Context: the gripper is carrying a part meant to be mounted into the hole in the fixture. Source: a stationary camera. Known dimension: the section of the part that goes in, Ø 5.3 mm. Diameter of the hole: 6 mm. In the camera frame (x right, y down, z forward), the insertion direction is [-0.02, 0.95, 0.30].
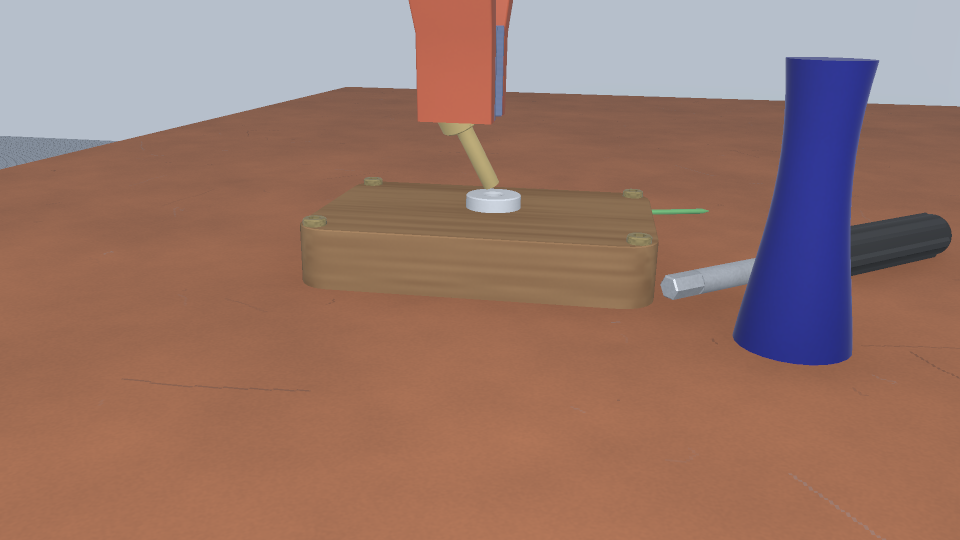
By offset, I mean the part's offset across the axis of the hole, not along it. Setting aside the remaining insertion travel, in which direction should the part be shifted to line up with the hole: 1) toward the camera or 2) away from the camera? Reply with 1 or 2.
1

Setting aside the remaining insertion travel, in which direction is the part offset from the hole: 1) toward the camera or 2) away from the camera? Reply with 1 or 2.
2
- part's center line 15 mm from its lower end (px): (471, 145)

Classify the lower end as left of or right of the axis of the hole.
left

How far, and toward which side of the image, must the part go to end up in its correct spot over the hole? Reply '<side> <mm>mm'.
right 0.8mm
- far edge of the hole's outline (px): (493, 192)
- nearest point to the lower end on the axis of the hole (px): (493, 186)
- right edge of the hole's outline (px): (503, 194)

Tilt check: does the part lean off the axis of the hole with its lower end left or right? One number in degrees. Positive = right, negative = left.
+25

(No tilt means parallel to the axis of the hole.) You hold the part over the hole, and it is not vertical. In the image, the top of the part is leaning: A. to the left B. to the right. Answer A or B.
A
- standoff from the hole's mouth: 2.5 mm
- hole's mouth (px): (493, 193)
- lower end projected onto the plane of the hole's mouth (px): (491, 192)

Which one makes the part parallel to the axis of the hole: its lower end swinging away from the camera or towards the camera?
towards

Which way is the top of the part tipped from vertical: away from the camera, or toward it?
toward
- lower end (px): (491, 184)
